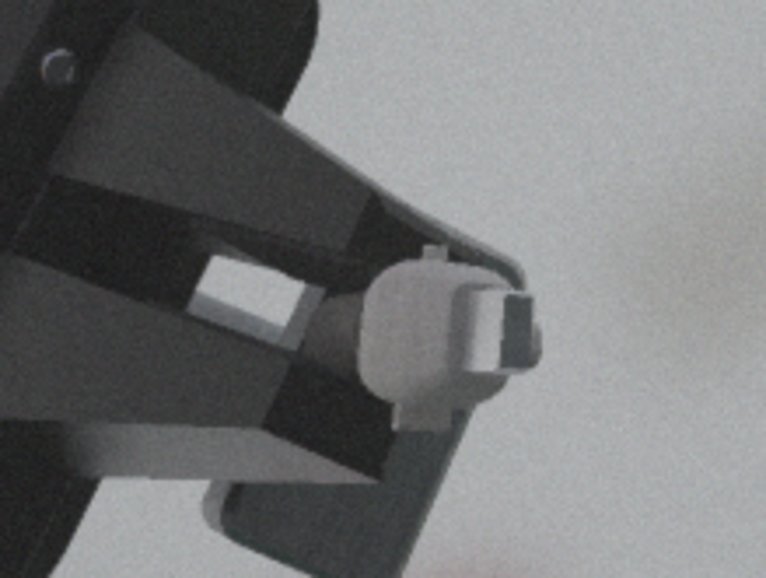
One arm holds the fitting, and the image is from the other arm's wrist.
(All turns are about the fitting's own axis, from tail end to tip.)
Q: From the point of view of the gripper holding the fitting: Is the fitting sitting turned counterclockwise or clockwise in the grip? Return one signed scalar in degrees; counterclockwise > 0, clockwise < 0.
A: -19

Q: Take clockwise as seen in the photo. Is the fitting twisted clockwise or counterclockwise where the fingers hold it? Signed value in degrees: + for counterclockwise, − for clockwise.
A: 19

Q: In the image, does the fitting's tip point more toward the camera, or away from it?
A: toward

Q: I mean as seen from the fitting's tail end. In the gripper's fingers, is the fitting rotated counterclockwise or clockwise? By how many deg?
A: 19° clockwise
